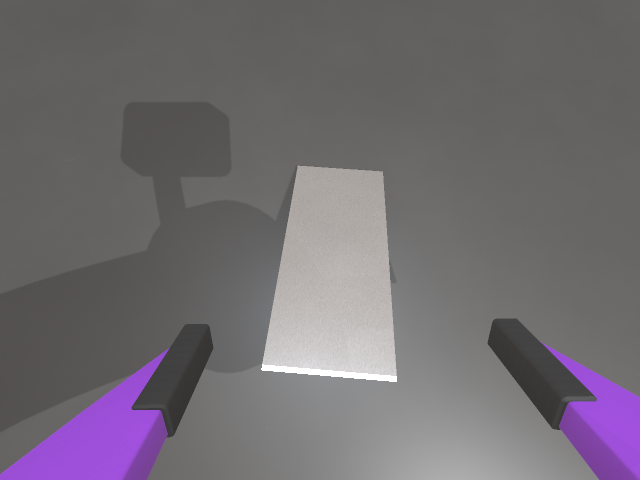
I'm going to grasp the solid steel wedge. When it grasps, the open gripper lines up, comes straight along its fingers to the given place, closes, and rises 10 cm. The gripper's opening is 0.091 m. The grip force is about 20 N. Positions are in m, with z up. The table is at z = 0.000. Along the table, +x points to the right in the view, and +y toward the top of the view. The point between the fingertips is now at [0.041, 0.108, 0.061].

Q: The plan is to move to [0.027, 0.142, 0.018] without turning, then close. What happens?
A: It's held firmly, and lifts cleanly.

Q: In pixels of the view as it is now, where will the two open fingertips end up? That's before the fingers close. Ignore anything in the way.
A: [221, 267] and [403, 264]

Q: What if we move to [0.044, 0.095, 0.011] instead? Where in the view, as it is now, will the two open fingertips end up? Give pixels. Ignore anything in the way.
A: [252, 366] and [444, 362]

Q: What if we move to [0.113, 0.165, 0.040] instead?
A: [401, 205] and [600, 202]

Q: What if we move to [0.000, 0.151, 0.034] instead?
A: [152, 239] and [351, 236]
